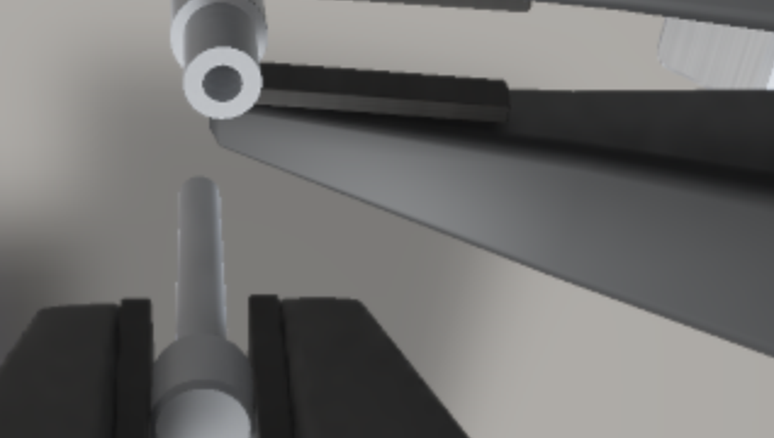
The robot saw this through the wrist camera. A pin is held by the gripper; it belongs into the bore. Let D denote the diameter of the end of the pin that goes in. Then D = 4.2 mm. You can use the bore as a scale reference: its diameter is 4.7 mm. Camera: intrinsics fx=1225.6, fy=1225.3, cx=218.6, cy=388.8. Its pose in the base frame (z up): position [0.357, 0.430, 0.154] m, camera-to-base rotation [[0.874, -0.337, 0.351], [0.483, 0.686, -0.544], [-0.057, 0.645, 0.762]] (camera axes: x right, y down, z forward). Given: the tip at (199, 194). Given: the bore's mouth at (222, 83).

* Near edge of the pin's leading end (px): (198, 178)
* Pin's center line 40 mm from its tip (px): (202, 383)
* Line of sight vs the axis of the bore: 27°
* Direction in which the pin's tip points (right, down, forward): [-0.02, -0.50, 0.87]
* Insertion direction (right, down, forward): [-0.03, -0.66, 0.75]
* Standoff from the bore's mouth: 19.4 mm
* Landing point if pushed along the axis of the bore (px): (196, 104)
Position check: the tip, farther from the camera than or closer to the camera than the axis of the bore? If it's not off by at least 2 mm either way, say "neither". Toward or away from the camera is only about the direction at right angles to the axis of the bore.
Farther
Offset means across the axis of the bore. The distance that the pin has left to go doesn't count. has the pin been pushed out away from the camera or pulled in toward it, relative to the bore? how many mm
pushed out away from the camera, 2.4 mm
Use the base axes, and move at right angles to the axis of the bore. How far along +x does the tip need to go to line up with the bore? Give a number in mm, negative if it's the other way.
2.8
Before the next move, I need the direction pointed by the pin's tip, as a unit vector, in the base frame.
[0.45, -0.82, 0.34]
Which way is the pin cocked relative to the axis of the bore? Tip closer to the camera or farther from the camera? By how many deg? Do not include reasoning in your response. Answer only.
Farther, 11°
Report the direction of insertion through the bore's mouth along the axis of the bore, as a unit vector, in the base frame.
[0.46, -0.88, 0.15]
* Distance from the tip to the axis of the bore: 4.0 mm
